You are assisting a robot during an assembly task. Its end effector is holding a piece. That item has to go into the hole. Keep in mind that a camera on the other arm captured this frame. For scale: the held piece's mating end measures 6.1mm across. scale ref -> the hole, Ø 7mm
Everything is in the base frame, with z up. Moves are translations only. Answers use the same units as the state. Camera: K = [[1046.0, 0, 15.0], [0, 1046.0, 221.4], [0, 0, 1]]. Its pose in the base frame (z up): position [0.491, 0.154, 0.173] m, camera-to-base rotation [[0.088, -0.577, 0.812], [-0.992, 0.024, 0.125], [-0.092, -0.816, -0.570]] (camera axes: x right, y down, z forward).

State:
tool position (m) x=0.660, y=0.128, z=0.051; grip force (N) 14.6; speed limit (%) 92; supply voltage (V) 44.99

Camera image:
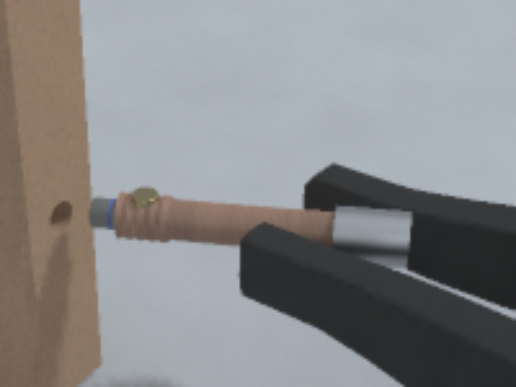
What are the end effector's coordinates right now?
x=0.660, y=0.128, z=0.051
